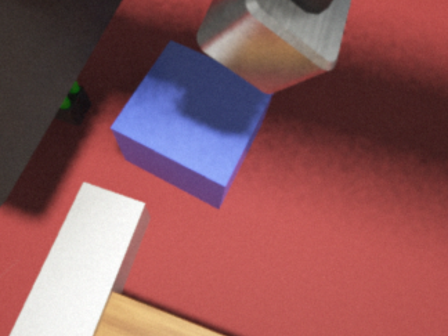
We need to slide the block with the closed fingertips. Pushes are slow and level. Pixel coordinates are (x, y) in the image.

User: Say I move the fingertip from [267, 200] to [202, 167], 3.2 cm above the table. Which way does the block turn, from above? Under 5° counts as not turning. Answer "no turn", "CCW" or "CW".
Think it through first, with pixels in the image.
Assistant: In the image, it goes mostly left.
The center of mass is at [195, 126]. Projected to the push's height, it's at [195, 113].
The push's line passes below the center of mass.
Pushing left, below the center of mass, turns it clockwise.
Answer: CW
